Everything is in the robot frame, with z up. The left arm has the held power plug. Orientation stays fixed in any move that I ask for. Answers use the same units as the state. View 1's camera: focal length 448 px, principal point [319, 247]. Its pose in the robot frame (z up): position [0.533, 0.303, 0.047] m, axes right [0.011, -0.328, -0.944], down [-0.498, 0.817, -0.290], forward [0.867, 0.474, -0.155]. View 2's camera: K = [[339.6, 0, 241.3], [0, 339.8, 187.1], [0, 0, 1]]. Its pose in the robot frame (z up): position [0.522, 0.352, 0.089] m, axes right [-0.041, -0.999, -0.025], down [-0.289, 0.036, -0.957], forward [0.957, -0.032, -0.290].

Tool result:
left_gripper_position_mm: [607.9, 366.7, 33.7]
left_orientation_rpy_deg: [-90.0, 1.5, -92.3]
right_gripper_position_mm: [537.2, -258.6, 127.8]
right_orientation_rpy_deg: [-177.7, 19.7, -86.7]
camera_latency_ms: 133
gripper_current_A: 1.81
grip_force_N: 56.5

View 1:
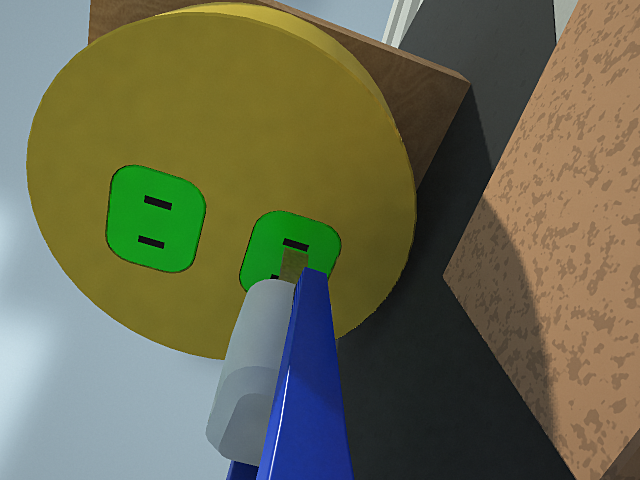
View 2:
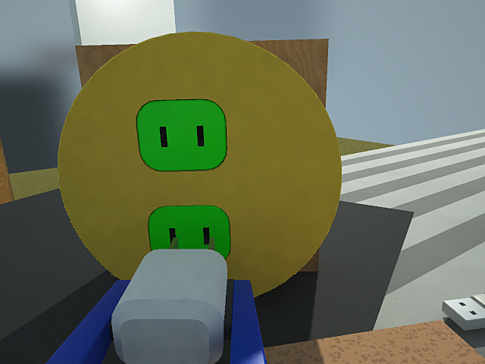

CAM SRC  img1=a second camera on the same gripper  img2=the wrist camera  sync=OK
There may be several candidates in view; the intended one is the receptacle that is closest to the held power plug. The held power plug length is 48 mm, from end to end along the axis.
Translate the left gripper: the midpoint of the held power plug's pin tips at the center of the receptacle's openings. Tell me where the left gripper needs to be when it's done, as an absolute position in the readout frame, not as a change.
[616.4, 369.4, 33.2]
